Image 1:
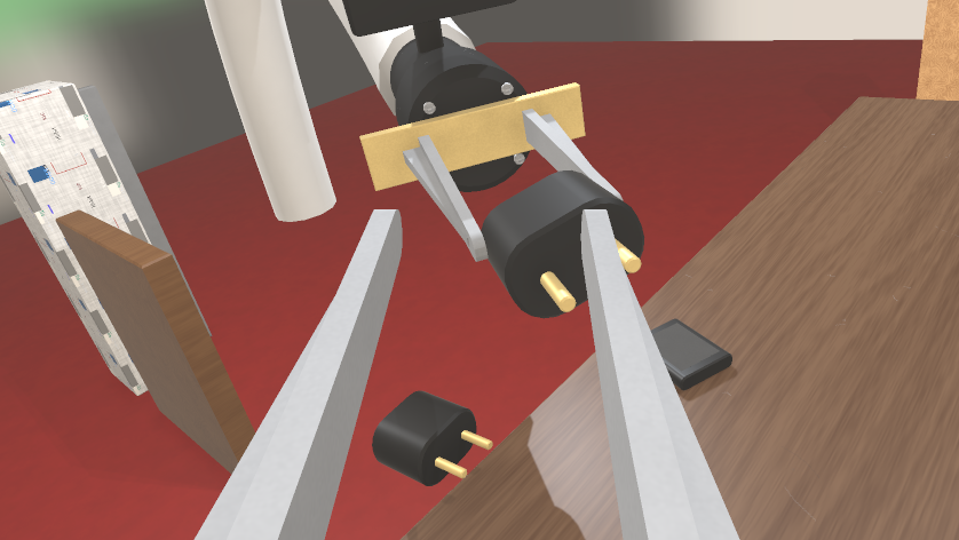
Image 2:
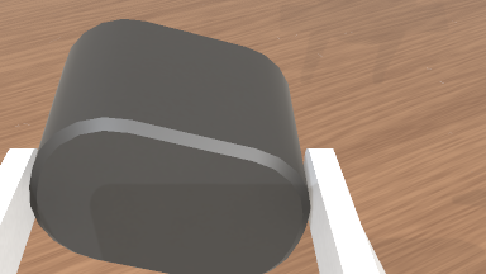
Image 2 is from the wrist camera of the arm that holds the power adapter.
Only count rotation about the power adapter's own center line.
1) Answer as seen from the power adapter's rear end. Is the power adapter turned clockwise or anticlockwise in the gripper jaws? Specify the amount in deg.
clockwise, 15°
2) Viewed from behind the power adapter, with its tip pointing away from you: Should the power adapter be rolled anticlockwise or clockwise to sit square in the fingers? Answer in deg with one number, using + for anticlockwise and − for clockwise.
15
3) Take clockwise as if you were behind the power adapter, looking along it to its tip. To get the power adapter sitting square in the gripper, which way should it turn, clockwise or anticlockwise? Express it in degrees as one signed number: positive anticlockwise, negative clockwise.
15
